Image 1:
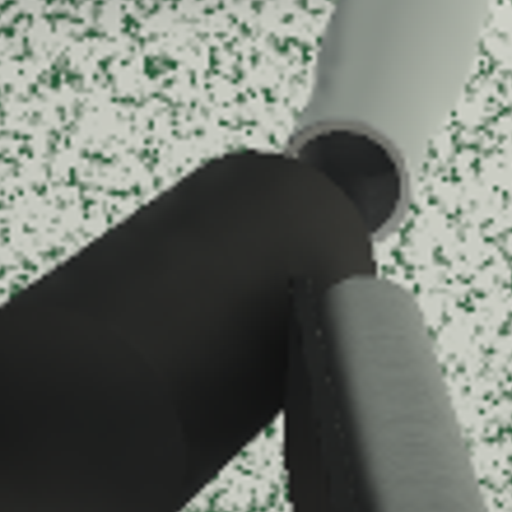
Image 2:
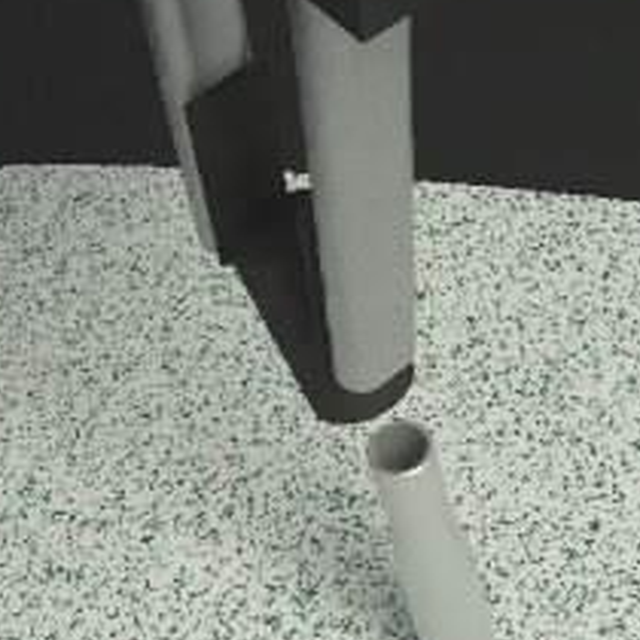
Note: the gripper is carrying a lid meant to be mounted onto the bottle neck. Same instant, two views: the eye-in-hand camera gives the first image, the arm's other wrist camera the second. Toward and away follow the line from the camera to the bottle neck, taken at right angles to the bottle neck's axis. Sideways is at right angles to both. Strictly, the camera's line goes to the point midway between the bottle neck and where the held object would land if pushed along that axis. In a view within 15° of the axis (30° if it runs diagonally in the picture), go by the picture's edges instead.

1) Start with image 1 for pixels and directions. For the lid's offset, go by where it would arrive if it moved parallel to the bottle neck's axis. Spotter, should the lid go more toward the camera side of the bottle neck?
Yes
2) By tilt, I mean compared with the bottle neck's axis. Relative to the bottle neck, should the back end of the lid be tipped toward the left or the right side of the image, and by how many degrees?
Toward the right side, 13 degrees
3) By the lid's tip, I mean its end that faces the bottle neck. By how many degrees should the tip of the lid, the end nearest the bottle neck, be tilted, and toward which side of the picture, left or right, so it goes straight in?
13° to the left
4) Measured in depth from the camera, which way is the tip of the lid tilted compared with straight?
Toward the camera
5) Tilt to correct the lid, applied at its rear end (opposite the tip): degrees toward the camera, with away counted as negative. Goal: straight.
6°
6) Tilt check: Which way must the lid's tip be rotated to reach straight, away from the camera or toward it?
The tip must be rotated 6° away from the camera.
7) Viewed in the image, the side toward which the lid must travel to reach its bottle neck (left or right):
Right
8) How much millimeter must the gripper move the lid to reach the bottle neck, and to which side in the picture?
2.8 mm to the right
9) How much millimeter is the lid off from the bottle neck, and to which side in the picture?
2.8 mm to the left
